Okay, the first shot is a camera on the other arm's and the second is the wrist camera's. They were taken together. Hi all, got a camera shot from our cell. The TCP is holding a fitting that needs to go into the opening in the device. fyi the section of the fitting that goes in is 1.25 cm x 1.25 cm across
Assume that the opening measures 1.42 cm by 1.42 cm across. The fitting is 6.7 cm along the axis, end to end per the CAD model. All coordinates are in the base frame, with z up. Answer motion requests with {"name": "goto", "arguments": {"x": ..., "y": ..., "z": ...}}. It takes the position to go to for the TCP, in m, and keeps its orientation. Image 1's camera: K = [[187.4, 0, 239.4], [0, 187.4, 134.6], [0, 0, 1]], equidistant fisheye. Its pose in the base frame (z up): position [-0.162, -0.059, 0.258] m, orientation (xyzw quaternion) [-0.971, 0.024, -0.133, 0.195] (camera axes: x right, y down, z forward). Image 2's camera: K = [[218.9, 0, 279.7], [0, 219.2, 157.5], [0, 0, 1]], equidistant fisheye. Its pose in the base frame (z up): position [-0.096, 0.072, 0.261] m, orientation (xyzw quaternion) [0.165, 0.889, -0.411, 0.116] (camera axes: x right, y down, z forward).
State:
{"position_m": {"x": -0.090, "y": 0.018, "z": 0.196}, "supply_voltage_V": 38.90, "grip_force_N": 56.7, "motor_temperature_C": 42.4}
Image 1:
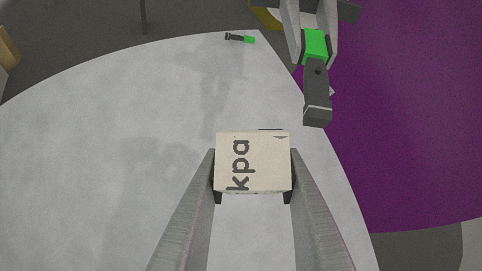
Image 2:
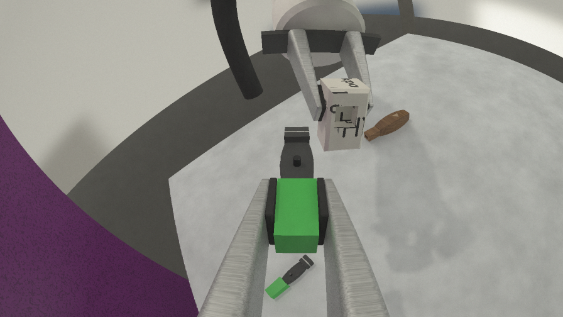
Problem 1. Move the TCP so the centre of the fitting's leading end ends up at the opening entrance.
{"name": "goto", "arguments": {"x": -0.122, "y": 0.011, "z": 0.190}}
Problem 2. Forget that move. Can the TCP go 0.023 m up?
{"name": "goto", "arguments": {"x": -0.090, "y": 0.018, "z": 0.219}}
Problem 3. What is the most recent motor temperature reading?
42.4 C
